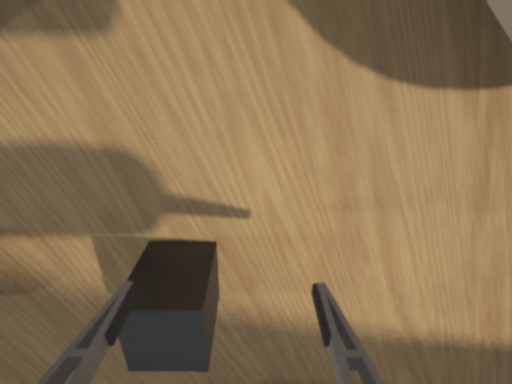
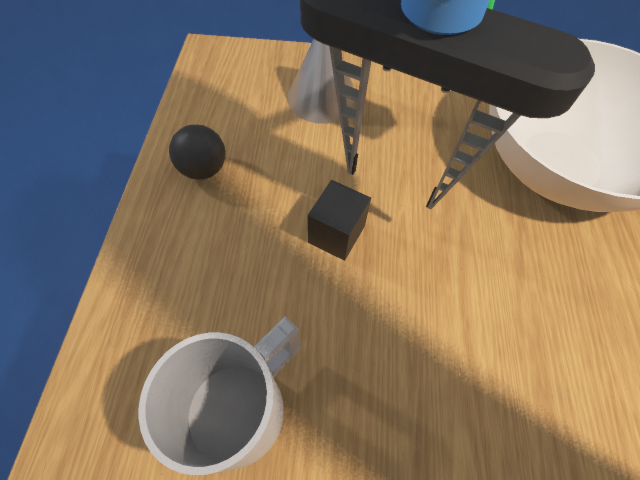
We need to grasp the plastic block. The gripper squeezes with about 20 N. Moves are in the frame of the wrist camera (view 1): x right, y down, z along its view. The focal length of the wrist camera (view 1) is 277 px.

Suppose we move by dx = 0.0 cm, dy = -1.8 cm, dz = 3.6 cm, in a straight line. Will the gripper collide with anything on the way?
No

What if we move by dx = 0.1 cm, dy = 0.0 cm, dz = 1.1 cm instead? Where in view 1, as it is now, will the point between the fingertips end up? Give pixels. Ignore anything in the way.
[230, 278]

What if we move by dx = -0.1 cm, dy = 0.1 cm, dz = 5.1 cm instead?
[232, 258]
